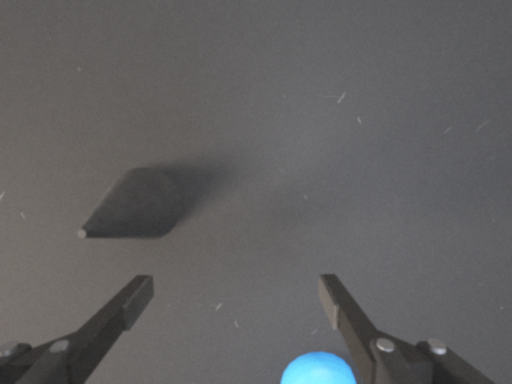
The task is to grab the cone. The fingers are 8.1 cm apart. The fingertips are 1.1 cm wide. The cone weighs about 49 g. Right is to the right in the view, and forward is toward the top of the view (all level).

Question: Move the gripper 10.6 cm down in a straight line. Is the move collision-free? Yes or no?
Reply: No
